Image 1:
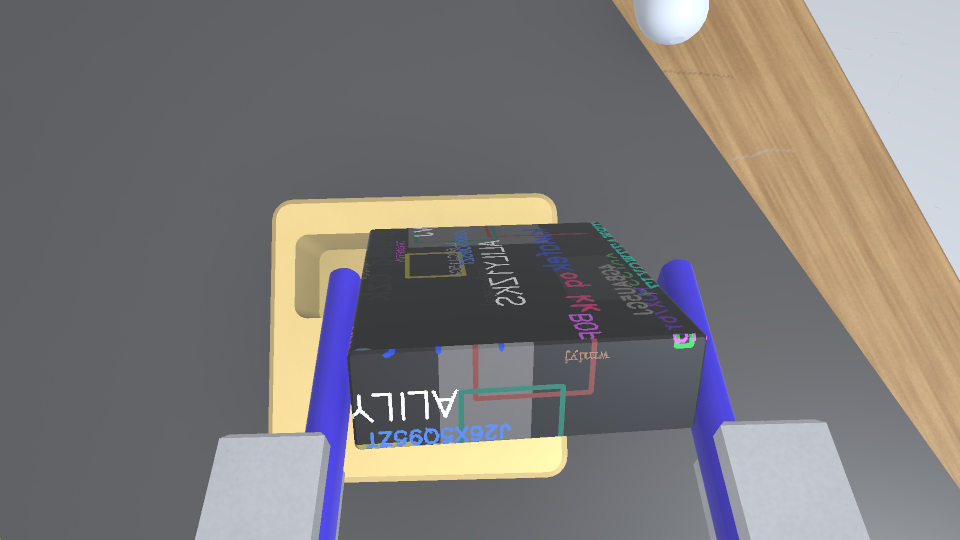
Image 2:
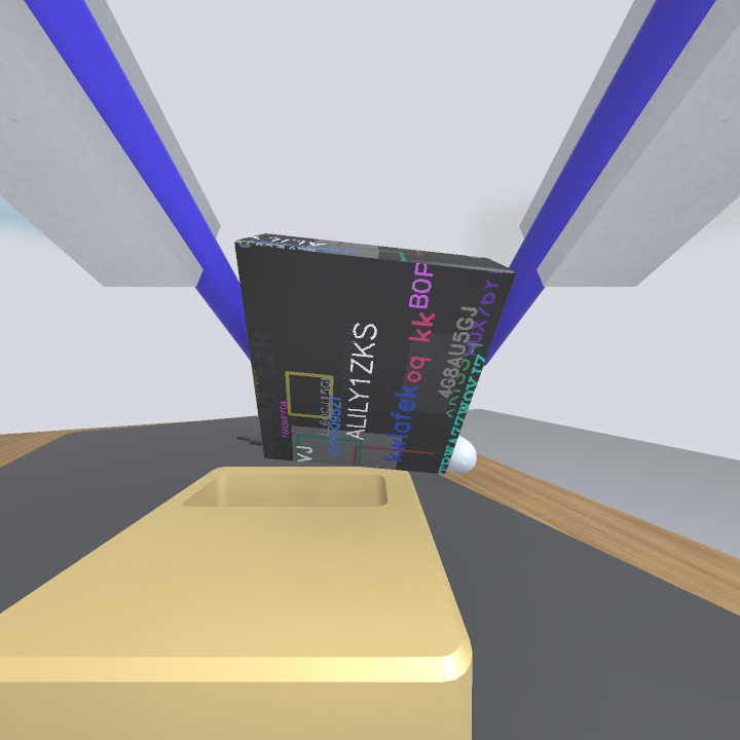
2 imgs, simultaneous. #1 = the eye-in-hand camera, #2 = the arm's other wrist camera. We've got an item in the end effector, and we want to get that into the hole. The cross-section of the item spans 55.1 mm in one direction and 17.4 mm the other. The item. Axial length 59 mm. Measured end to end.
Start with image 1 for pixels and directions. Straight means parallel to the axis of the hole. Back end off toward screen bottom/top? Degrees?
Toward screen bottom, 29°
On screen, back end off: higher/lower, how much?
Lower, 29°
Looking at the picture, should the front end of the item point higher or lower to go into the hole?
lower
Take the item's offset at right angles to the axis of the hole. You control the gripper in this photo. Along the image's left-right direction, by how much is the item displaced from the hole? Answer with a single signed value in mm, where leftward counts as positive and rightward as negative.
-20.5 mm
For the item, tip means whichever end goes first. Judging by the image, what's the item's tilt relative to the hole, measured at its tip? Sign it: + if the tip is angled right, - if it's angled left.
-6°
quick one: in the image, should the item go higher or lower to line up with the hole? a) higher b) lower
b
